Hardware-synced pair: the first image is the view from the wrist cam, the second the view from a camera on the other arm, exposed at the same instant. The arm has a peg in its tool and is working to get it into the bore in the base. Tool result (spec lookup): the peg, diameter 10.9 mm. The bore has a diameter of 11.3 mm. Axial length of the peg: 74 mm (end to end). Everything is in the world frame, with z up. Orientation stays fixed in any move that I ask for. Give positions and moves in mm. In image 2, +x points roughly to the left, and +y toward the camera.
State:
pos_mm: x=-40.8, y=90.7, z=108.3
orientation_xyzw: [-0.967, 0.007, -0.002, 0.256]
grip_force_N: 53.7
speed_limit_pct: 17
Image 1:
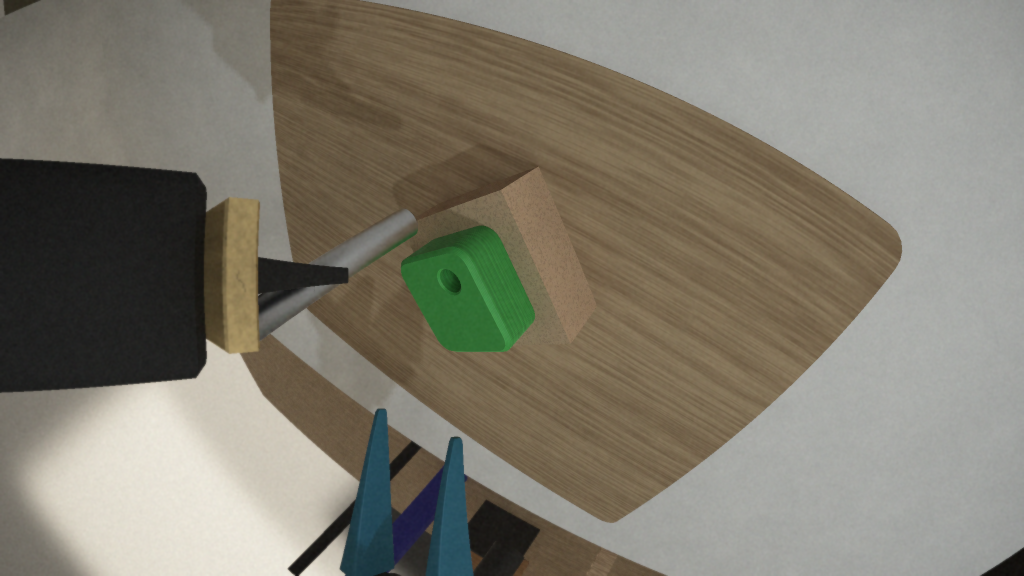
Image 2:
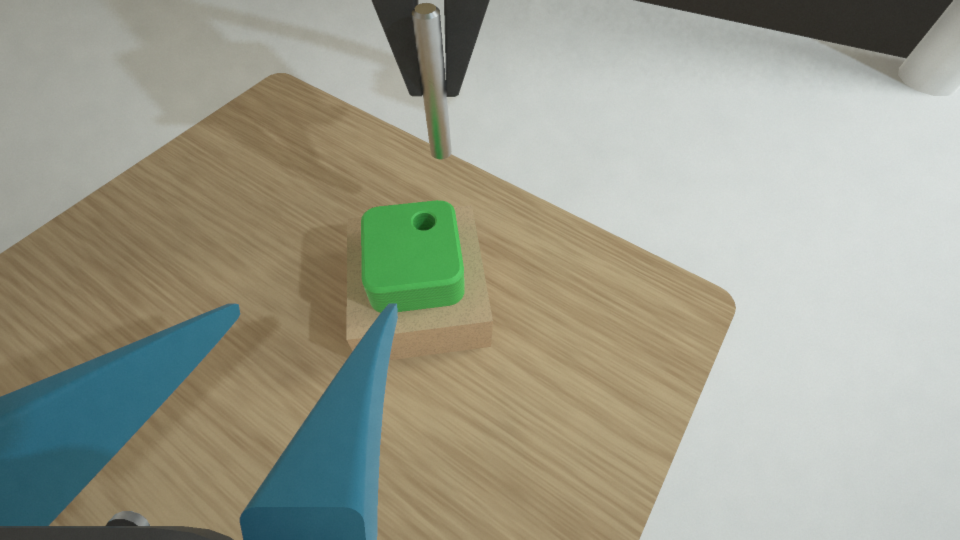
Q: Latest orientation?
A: [-0.967, 0.007, -0.002, 0.256]
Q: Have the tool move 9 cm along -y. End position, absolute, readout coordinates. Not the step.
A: x=-40.8, y=0.7, z=108.3
